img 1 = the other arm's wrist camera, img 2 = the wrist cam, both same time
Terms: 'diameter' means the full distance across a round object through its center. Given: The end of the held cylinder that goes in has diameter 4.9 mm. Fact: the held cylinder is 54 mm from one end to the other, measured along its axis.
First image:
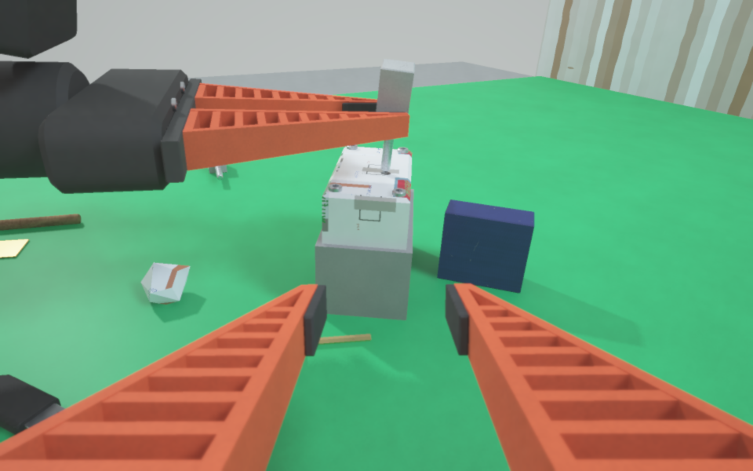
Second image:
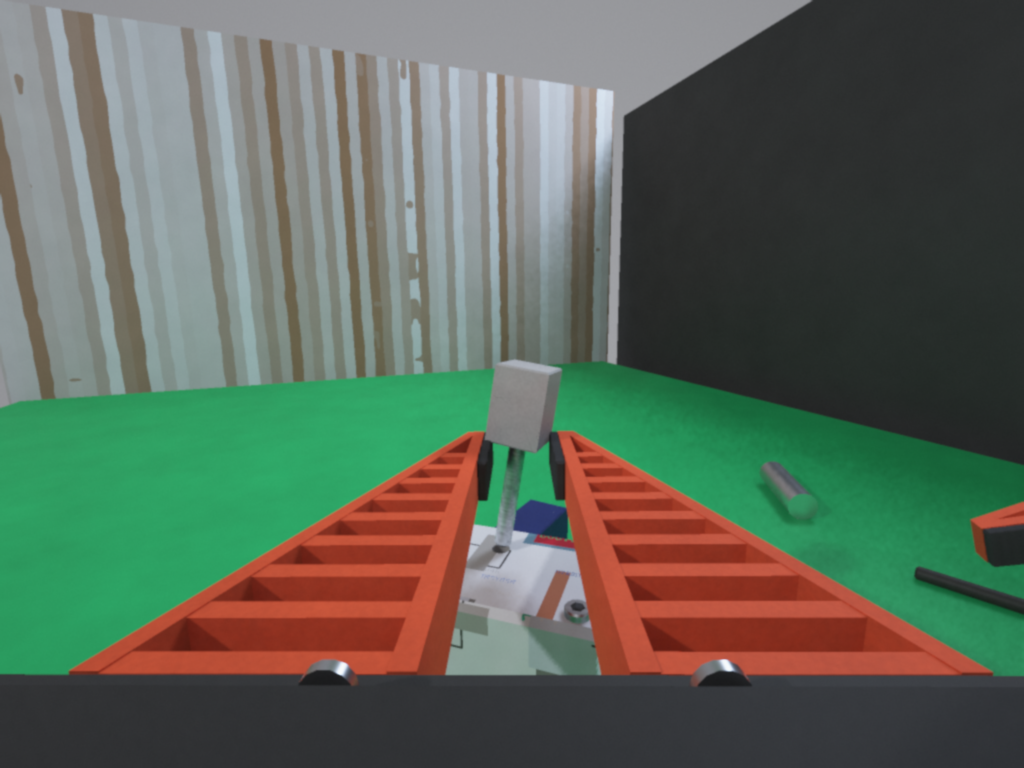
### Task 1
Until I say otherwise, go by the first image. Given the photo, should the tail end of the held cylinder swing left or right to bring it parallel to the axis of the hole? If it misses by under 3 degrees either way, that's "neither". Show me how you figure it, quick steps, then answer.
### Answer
Lower end at [385, 170]
50 mm back along its center line: [397, 73]
If it were straight, that would be at [390, 68]
The difference has a component of 6.8 px right
At about 2.17 px/mm, that's 6.8 / 2.17 = 3.1 mm
Its tail end leans asin(3.1 / 50) = 4° that way, so its lower end points left
Final answer: left
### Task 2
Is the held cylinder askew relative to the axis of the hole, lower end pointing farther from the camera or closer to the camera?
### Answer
farther
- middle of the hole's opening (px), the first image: [385, 173]
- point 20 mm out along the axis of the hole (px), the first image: [388, 135]
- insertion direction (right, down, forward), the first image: [-0.05, 0.89, 0.46]
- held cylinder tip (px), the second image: [502, 544]
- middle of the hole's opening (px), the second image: [500, 548]
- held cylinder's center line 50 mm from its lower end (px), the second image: [528, 378]
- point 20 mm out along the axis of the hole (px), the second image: [499, 485]
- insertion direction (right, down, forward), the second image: [0.01, 0.98, 0.19]
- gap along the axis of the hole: 1.8 mm
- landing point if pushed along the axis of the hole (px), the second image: [502, 549]
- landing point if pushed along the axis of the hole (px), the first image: [384, 173]
